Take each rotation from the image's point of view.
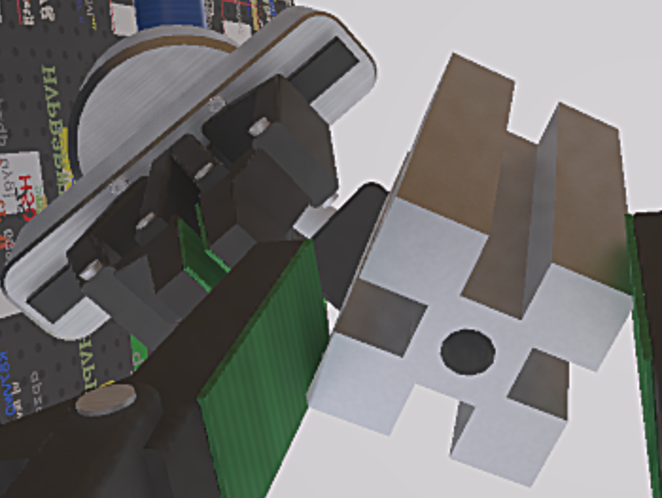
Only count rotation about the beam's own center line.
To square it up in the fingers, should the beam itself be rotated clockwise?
No
